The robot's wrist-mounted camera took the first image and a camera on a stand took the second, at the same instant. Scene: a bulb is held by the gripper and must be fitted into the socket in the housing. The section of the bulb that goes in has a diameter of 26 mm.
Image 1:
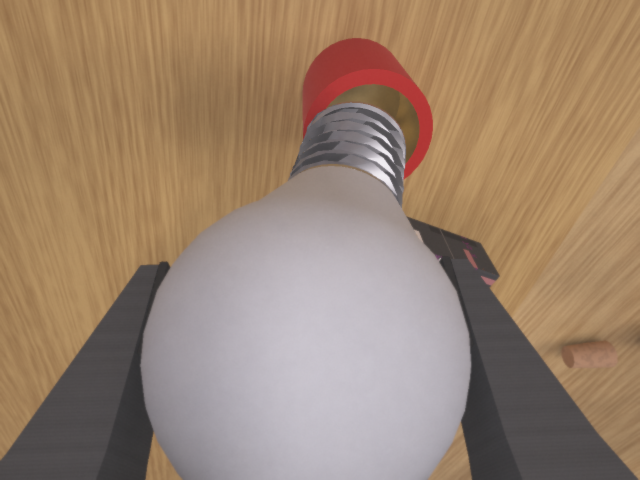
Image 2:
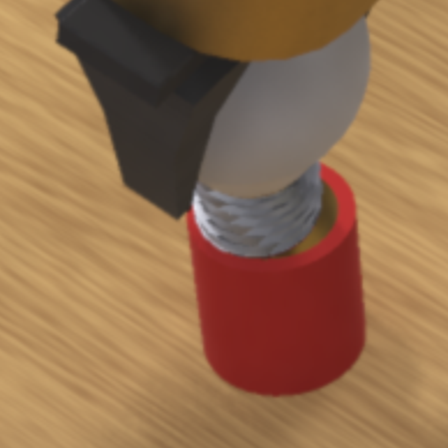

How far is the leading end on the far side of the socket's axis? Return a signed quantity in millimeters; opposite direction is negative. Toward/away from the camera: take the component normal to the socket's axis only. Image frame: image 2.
-3.0
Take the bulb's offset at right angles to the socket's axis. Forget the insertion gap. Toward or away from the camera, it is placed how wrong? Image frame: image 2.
Too much toward the camera
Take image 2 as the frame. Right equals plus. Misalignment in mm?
-2.3 mm
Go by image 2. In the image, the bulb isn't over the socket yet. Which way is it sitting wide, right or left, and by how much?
Left, 2.3 mm
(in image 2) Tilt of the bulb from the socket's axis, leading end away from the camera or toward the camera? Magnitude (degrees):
17° away
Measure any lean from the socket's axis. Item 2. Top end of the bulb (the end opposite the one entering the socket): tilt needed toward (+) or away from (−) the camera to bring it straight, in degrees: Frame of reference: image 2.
-17°
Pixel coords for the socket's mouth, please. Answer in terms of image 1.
[367, 137]
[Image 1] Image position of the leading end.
[355, 146]
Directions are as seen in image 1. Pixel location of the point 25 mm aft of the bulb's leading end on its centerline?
[339, 213]
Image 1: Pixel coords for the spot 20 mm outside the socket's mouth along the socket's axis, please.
[379, 173]
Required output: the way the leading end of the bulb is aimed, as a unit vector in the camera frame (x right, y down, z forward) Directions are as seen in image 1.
[0.19, -0.73, 0.66]
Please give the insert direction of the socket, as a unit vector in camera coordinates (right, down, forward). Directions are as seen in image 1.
[-0.04, -0.61, 0.79]
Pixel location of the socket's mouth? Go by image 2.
[271, 211]
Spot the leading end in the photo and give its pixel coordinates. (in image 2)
[258, 205]
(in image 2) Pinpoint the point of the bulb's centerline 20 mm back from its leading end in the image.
[251, 154]
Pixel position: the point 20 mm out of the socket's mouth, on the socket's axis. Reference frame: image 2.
[263, 138]
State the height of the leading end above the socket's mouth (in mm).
5.1
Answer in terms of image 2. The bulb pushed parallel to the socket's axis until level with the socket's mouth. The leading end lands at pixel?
[260, 223]
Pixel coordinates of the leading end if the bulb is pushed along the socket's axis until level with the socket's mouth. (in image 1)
[353, 137]
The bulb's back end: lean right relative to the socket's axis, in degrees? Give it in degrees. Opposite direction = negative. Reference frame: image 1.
-16
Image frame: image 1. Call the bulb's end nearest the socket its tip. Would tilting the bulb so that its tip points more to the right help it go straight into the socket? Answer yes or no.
no
